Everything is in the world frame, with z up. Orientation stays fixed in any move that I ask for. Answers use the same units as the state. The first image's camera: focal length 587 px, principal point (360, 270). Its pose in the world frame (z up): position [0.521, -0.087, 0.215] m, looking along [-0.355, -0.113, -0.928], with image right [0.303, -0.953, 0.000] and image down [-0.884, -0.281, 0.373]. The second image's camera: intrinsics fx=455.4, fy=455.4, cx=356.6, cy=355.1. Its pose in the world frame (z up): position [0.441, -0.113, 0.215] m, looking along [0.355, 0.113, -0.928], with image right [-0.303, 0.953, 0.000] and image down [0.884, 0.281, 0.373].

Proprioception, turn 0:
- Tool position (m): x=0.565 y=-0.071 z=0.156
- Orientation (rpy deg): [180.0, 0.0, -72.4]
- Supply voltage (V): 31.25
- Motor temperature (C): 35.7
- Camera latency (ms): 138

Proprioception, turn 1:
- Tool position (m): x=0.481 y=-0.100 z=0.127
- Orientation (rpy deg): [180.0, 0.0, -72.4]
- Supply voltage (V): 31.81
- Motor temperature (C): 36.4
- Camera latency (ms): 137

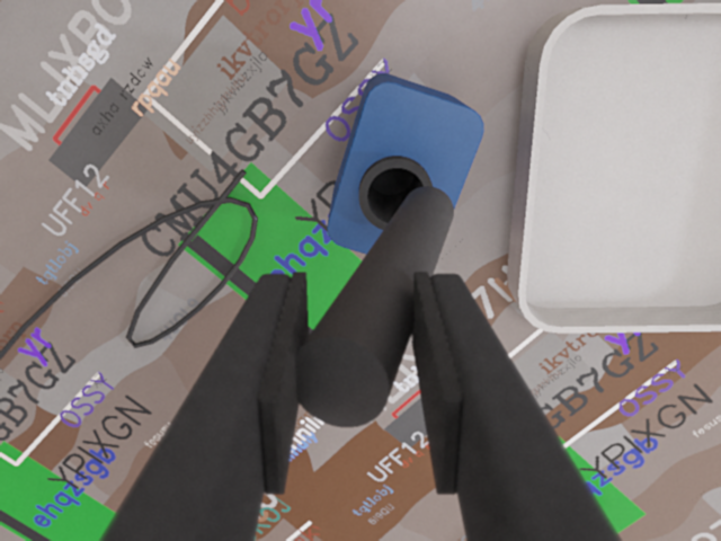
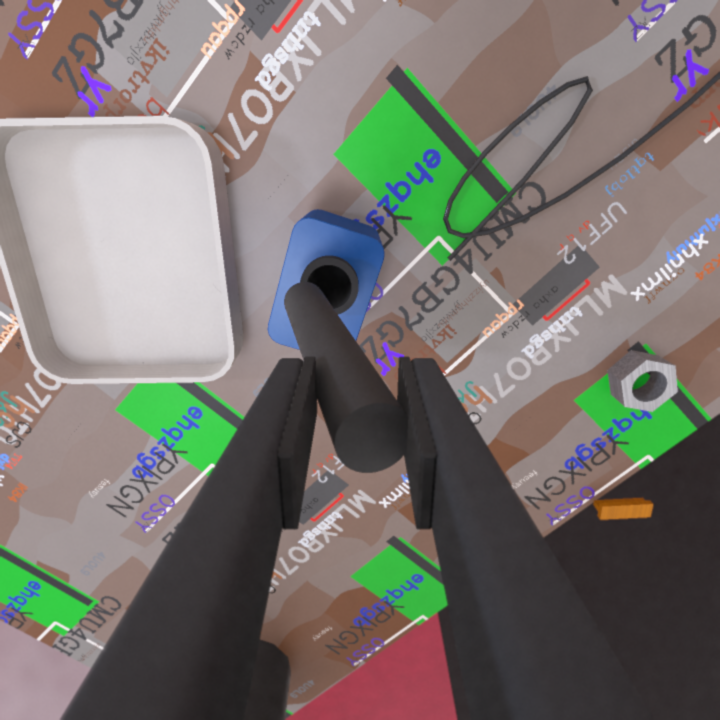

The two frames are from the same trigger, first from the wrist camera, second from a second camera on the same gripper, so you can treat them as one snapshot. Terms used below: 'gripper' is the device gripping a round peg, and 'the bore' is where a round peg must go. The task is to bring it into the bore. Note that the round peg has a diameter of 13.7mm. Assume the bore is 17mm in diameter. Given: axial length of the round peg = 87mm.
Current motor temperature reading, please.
36.4 C

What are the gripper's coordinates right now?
x=0.481 y=-0.100 z=0.127

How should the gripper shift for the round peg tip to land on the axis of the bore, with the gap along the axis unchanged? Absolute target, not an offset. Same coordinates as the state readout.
x=0.478 y=-0.093 z=0.127
